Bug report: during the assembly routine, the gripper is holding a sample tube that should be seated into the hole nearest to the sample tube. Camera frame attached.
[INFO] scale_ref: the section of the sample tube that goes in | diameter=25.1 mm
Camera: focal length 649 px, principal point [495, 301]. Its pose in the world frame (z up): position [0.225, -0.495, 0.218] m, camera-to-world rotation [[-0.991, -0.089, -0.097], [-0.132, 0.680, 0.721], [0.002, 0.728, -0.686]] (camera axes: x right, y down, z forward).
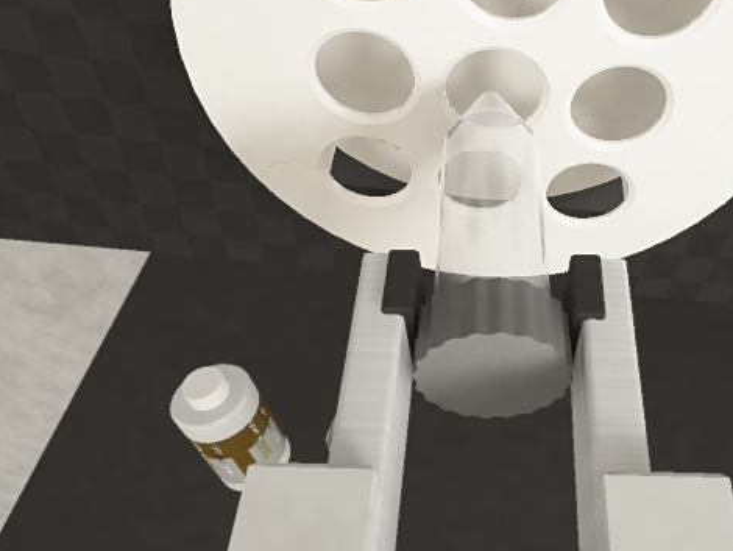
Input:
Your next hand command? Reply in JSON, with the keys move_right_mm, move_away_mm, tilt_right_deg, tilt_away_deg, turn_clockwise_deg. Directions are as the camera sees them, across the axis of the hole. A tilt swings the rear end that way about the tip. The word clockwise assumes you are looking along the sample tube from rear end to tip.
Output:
{"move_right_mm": 1.0, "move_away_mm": -1.7, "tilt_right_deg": -2, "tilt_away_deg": 4, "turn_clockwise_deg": 0}

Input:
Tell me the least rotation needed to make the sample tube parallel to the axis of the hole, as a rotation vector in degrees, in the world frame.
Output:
[-5, 1, 0]

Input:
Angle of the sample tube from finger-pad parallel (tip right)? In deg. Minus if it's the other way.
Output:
-1.8

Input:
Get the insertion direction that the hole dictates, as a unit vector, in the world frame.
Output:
[0.00, -0.16, -0.99]

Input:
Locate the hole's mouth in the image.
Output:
[493, 95]

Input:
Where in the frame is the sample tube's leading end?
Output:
[489, 101]

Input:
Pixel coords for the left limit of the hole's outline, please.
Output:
[444, 93]

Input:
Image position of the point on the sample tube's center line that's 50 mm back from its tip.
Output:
[491, 225]

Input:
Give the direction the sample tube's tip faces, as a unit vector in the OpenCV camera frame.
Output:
[-0.01, -0.78, 0.62]

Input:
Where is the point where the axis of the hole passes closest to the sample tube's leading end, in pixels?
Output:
[493, 96]

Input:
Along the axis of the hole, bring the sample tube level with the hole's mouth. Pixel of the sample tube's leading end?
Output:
[490, 100]
